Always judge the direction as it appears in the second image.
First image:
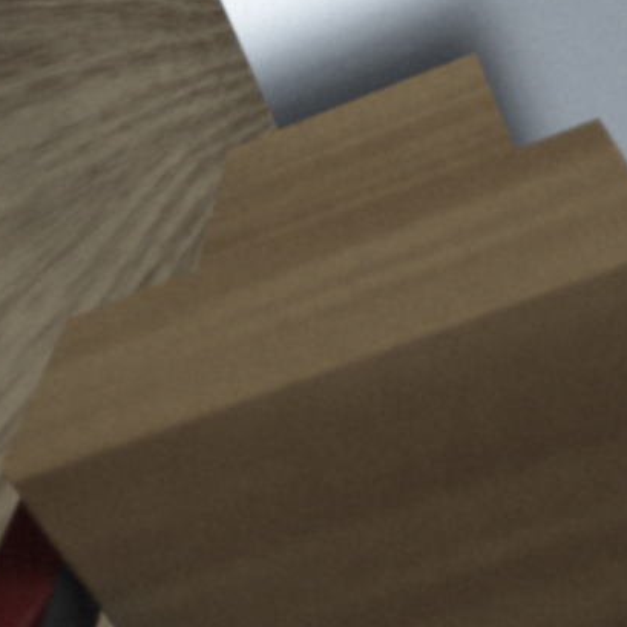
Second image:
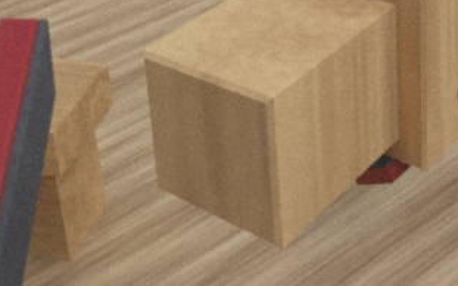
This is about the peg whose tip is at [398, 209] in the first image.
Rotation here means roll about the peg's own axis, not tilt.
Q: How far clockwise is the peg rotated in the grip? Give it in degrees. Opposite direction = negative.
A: 22.2
